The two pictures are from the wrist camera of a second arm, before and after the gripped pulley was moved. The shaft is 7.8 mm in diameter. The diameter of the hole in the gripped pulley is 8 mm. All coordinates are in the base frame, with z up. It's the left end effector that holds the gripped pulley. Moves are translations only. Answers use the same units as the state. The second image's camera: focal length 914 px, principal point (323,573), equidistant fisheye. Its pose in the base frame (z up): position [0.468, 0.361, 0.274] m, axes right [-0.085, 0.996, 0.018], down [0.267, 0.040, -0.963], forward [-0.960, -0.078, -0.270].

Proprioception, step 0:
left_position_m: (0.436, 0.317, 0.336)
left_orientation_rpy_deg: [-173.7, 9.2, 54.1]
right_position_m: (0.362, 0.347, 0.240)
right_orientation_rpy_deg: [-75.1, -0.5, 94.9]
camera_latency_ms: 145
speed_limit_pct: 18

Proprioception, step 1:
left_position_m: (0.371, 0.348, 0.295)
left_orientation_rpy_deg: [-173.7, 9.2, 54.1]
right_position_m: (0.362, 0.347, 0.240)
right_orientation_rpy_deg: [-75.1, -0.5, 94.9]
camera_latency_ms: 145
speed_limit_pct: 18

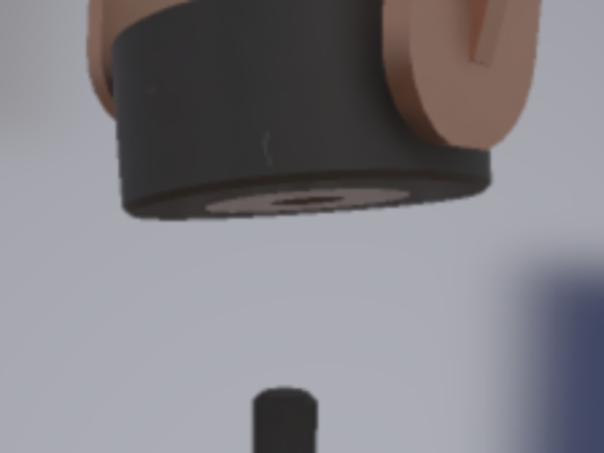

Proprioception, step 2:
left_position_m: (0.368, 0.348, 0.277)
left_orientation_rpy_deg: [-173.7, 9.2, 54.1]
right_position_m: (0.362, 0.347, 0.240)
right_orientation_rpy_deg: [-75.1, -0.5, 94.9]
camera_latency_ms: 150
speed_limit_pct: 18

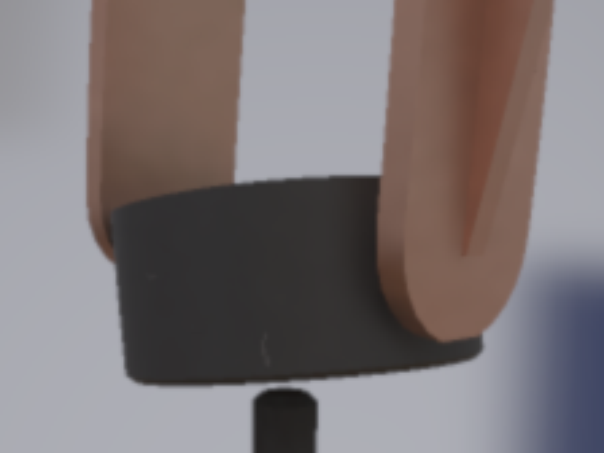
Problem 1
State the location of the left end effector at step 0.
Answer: (0.436, 0.317, 0.336)
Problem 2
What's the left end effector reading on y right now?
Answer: 0.348
